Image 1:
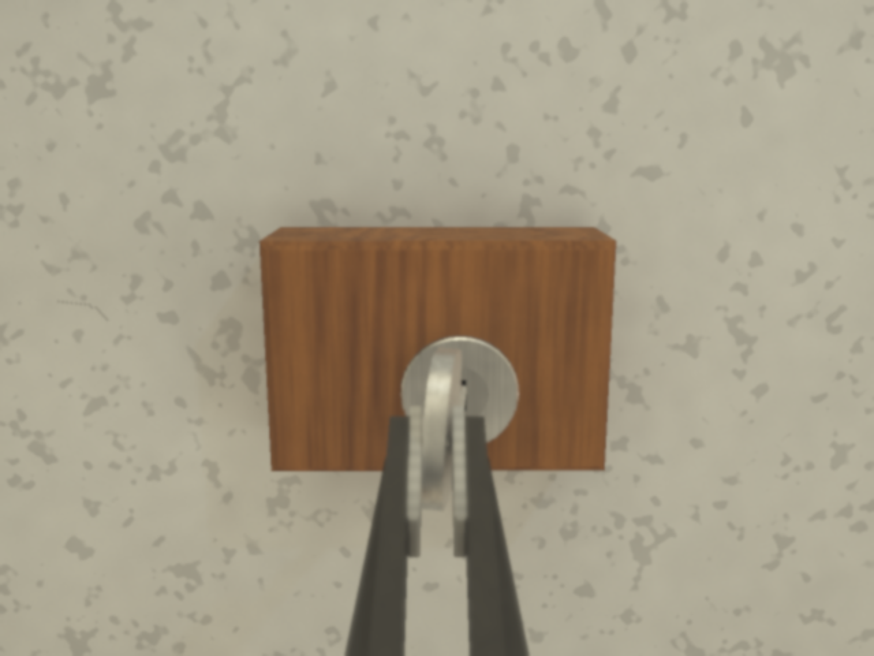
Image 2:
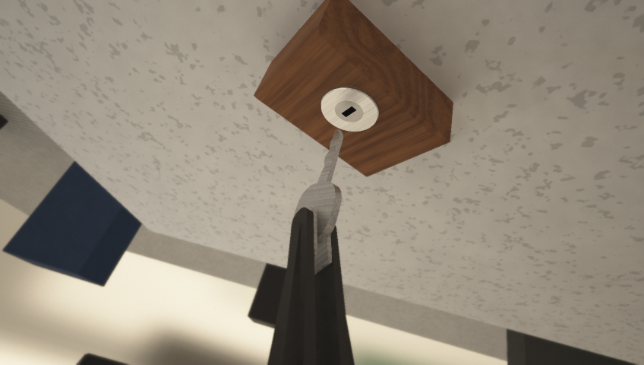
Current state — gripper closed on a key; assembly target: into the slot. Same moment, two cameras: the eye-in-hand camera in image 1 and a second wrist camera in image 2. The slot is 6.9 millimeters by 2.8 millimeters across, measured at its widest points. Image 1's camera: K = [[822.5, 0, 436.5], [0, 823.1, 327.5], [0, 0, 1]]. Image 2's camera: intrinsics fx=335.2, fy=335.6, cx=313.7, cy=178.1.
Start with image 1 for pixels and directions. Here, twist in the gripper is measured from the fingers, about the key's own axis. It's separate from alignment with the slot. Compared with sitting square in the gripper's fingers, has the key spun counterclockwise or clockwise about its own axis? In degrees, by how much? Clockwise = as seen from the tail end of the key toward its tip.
4 degrees clockwise

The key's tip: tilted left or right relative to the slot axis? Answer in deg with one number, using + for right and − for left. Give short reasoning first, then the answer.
Tip at [460, 390]
30 mm back along its center line: [446, 418]
If it were straight, that would be at [466, 446]
The difference has a component of 17.3 px left
At about 5.97 px/mm, that's 17.3 / 5.97 = 2.9 mm
Its tail end leans asin(2.9 / 30) = 6° that way, so its tip points right
Answer: +6

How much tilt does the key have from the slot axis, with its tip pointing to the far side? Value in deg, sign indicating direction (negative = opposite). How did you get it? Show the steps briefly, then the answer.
Tip at [460, 390]
30 mm back along its center line: [446, 418]
If it were straight, that would be at [466, 446]
The difference has a component of 28.0 px to the near side
At about 5.62 px/mm, that's 28.0 / 5.62 = 5.0 mm
Its tail end leans asin(5.0 / 30) = 10° that way, so its tip points to the far side
Answer: +10

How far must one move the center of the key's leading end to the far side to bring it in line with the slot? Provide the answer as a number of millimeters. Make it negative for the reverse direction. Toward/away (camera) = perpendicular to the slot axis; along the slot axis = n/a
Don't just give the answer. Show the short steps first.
Image 1: tip at [460, 390], slot at [459, 395]
Image 2: tip at [338, 130], slot at [348, 111]
Let g be the gap along the axis, d the offset away from image 1's camera, and s the offset to the right in image 1
s ≈ 0.3 mm
In image 1 it looks -0.9 mm out along the axis: 0.32 g + 0.95 d = -0.9
In image 2 it looks 8.7 mm out along the axis: 0.73 g - 0.63 d - 0.28 s = 8.7
Solving: g = 8.7 mm, d = -3.9 mm
Answer: +3.9

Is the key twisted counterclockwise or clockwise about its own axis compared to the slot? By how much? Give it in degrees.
3 degrees clockwise

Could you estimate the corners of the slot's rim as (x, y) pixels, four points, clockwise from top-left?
[453, 379], [466, 379], [466, 410], [453, 410]

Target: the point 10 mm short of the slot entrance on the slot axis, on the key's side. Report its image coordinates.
[461, 410]

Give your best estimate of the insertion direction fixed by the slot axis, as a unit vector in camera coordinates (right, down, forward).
[-0.01, -0.24, 0.97]

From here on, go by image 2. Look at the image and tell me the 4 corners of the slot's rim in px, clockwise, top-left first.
[341, 113], [351, 106], [356, 110], [346, 117]

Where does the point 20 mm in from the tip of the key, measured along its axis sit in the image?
[326, 173]

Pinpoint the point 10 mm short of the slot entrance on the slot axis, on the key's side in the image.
[343, 129]

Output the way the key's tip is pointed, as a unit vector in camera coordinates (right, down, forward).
[0.27, -0.90, 0.34]

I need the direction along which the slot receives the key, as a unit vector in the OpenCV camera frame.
[0.27, -0.81, 0.51]

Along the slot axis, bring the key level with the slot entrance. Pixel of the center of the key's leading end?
[343, 115]

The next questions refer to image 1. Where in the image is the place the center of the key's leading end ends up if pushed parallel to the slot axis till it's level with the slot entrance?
[459, 377]

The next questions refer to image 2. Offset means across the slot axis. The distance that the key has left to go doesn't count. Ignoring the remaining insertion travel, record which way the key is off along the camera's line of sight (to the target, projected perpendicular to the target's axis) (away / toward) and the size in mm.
Away, 3.4 mm

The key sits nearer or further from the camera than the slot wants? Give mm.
Further, 3.4 mm.
